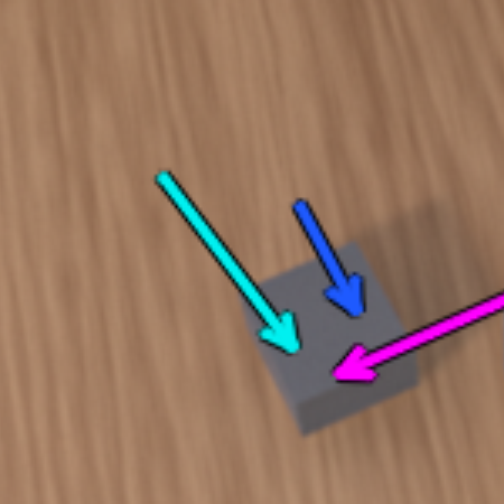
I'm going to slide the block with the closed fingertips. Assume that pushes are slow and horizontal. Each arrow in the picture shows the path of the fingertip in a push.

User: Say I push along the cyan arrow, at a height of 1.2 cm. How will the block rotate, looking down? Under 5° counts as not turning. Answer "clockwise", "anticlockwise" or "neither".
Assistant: anticlockwise
